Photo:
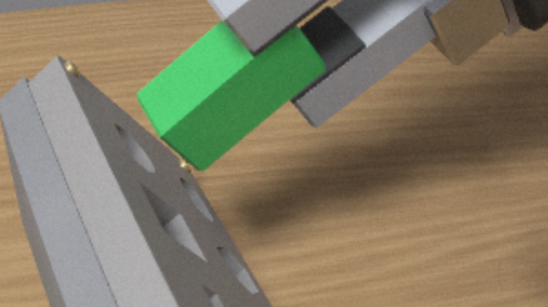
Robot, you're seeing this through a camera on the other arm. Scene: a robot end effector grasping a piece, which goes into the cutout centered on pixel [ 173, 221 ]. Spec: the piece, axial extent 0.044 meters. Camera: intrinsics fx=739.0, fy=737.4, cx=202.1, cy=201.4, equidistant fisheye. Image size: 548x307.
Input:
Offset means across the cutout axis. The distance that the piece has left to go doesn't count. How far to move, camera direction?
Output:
4.5 mm toward the camera.
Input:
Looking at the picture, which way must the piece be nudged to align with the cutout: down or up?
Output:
Down
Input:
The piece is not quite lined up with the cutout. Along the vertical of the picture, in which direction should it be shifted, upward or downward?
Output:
Downward
